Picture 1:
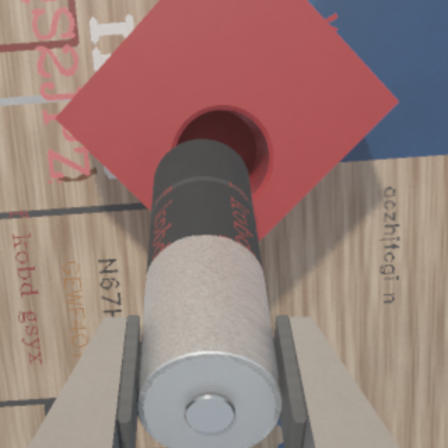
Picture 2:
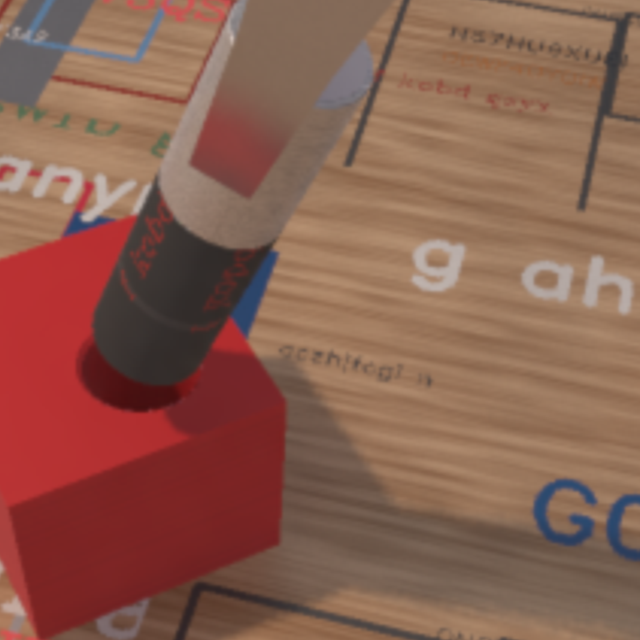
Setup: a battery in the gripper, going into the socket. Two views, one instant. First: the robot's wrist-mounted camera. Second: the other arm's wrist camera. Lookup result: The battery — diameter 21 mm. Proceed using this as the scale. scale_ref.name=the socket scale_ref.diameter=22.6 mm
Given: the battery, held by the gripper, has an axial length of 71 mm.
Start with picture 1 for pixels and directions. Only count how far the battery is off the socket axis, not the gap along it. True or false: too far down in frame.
True
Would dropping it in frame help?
No
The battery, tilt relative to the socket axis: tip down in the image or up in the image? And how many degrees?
up, 22°
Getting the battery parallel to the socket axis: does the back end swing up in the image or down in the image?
up
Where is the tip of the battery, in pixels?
(201, 183)
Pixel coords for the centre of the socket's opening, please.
(222, 159)
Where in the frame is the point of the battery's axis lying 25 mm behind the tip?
(203, 243)
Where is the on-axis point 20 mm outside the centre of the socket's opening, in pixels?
(227, 165)
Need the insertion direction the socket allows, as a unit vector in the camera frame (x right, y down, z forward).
[0.00, -0.28, 0.96]
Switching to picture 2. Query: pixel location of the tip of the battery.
(148, 335)
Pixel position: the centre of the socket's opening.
(141, 362)
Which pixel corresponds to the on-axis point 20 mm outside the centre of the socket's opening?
(134, 285)
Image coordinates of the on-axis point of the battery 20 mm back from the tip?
(184, 267)
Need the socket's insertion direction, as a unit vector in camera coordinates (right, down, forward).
[-0.01, 0.56, 0.83]
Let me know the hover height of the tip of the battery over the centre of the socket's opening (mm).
14 mm
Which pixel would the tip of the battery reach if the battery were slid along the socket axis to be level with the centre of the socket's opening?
(152, 388)
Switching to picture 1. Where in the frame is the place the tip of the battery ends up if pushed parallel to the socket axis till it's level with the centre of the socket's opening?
(199, 178)
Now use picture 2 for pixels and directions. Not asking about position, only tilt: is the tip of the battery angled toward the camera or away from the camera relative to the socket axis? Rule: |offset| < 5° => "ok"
away
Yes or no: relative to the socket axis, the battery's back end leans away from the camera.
no
